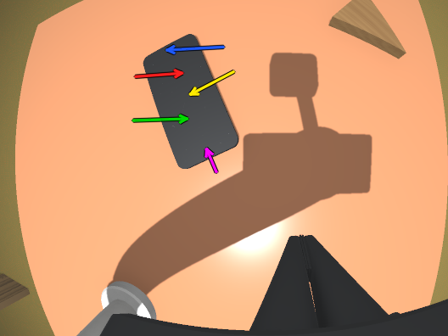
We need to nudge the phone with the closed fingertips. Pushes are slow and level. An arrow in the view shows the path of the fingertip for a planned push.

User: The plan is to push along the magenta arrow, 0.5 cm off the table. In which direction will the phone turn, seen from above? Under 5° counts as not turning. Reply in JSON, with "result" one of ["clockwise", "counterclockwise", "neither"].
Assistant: {"result": "neither"}
